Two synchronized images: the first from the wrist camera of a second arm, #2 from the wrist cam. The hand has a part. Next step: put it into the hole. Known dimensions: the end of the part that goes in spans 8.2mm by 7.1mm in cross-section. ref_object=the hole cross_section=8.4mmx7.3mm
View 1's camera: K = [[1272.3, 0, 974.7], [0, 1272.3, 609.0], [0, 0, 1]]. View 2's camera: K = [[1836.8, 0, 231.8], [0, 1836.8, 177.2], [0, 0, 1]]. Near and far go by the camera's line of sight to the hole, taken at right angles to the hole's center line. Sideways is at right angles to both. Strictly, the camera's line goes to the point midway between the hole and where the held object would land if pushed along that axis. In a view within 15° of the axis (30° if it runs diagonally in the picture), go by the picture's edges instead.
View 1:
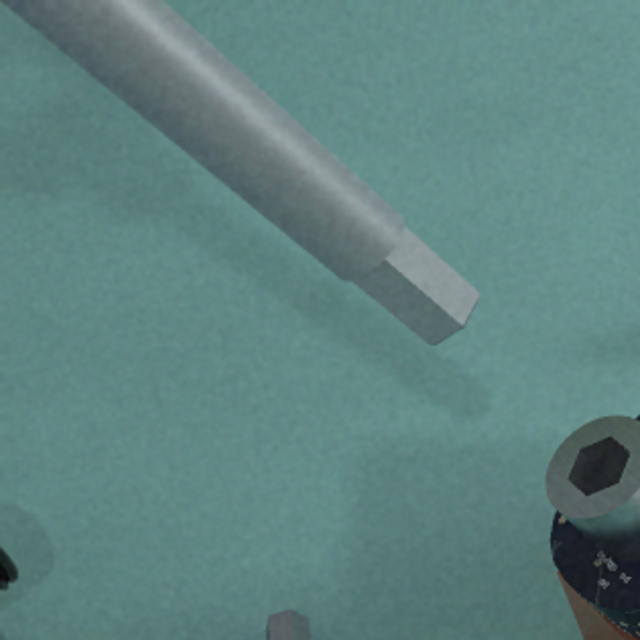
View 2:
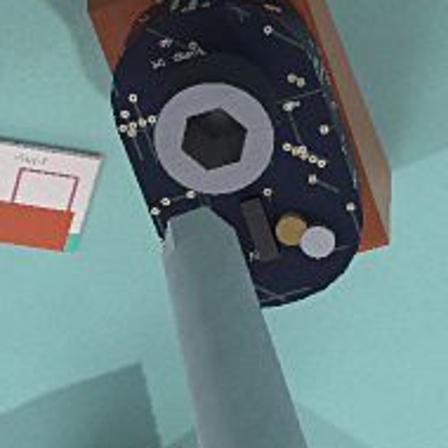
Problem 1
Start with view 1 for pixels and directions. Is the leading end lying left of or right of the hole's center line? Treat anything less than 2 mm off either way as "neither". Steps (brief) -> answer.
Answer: Leading end at (451, 316), hole at (599, 465)
Gap along the axis ≈ 28.0 mm
Pushed straight in, it lands at (599, 465)
Its miss has a component of 0.5 px right
Scale that way ≈ 8.5 px/mm
Offset = 0.5 / 8.5 = 0.1 mm
Answer: neither
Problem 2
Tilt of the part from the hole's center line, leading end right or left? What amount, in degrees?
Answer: right, 5°
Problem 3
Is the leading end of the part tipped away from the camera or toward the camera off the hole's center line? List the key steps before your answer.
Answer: Leading end at (451, 316)
30 mm back along its center line: (174, 78)
If it were straight, that would be at (215, 78)
The difference has a component of 34.5 px away from the camera
At about 6.26 px/mm, that's 34.5 / 6.26 = 5.5 mm
Its tail end leans asin(5.5 / 30) = 11° that way, so its leading end points toward the camera
Answer: toward
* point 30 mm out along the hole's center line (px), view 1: (438, 304)
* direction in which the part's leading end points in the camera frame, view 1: [0.44, 0.47, 0.76]
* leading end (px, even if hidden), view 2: (197, 240)
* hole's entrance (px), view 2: (214, 139)
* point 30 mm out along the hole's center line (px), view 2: (195, 248)
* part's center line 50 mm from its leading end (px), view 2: (250, 437)
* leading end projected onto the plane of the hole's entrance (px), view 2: (214, 139)
